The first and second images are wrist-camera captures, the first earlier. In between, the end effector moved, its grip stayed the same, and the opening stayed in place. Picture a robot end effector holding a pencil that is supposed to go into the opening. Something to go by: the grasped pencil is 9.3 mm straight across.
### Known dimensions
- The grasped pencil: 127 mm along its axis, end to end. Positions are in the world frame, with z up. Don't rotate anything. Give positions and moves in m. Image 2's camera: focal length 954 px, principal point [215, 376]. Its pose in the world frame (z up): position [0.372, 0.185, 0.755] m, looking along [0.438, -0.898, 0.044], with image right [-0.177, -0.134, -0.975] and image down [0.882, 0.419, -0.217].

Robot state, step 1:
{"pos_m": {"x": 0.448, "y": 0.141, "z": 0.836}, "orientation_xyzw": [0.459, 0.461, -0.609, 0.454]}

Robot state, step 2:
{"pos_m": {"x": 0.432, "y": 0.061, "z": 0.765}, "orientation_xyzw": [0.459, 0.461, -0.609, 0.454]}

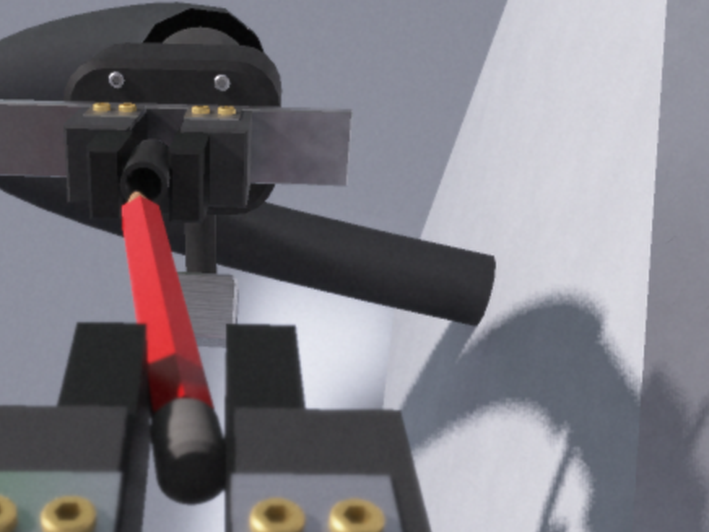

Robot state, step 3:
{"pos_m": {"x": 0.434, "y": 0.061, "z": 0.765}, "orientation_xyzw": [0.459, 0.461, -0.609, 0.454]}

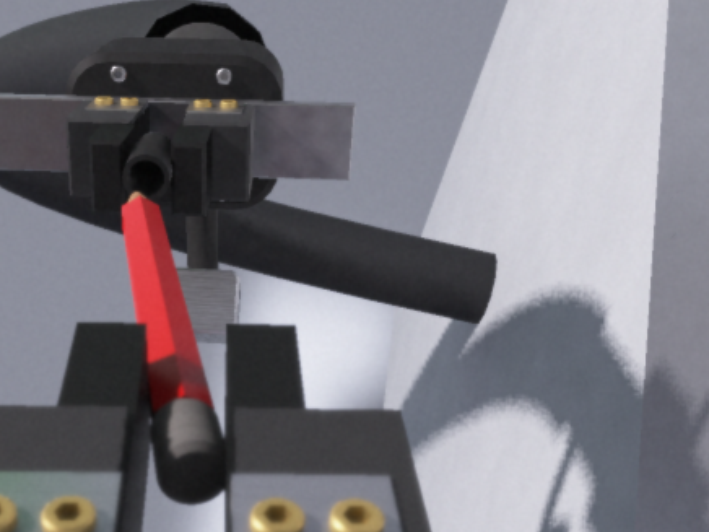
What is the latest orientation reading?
[0.459, 0.461, -0.609, 0.454]
